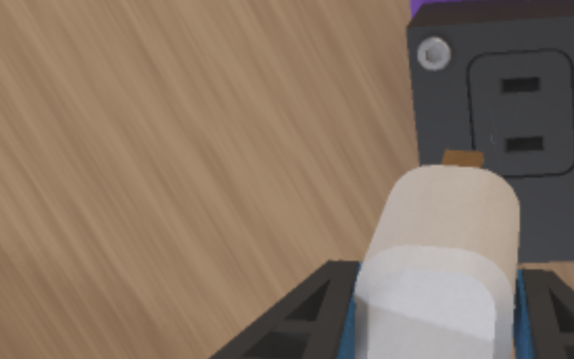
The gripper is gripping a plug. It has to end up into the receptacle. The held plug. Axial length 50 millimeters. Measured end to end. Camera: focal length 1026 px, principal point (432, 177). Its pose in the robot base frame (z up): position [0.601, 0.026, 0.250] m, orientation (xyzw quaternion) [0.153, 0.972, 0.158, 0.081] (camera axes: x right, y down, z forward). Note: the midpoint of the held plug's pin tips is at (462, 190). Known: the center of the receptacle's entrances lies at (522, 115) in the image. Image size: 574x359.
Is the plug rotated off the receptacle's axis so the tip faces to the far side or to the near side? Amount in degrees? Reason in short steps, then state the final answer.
Tip at (462, 190)
50 mm back along its center line: (430, 340)
If it were straight, that would be at (429, 331)
The difference has a component of 8.2 px to the far side
At about 7.27 px/mm, that's 8.2 / 7.27 = 1.1 mm
Its rear end leans asin(1.1 / 50) = 1° that way, so its tip points to the near side
So: Near side, 1 deg

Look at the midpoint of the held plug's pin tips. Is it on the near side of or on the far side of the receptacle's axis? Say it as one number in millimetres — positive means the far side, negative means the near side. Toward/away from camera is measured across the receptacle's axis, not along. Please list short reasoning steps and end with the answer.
Tip at (462, 190), receptacle at (522, 115)
Gap along the axis ≈ 44.1 mm
Pushed straight in, it lands at (480, 116)
Its miss has a component of 8.2 px to the far side
Scale that way ≈ 4.65 px/mm
Offset = 8.2 / 4.65 = 1.8 mm
So: 1.8

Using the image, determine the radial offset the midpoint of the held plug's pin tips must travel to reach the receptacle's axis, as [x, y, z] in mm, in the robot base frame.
[-8.4, 2.3, 0.0]

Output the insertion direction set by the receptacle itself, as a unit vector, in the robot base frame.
[0.00, 0.00, -1.00]

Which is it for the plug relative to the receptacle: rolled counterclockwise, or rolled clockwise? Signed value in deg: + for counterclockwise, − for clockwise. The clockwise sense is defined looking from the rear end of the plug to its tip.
-7

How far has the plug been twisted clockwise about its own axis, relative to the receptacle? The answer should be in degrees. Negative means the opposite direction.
7

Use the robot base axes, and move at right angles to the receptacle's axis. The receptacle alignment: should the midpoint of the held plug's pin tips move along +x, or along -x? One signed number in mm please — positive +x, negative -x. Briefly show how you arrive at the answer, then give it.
Move right ≈ 8.6 mm, along [-0.89, 0.45, 0.00]
Move to the far side ≈ -1.8 mm, along [0.45, 0.89, 0.00]
x: 8.6 × -0.89 + -1.8 × 0.45 = -8.5 mm
So: -8.5

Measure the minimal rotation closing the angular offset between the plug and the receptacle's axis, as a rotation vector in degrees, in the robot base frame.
[1, 0, 0]

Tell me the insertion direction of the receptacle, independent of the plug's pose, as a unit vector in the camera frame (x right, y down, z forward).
[0.11, -0.33, 0.94]

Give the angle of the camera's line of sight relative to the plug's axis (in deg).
22 deg

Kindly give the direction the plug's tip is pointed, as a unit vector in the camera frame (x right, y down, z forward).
[0.11, -0.35, 0.93]
